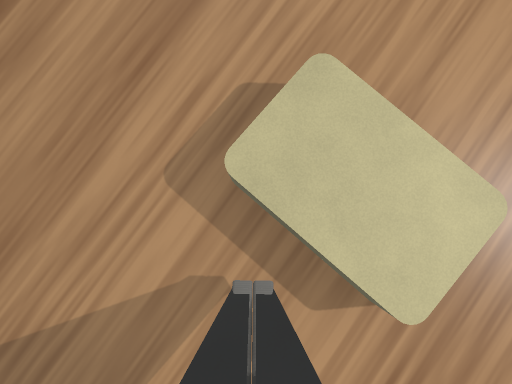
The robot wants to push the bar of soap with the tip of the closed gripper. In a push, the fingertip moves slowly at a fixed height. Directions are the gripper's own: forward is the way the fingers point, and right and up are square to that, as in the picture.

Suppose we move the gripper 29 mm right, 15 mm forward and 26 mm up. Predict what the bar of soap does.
It slides along with almost no turn.
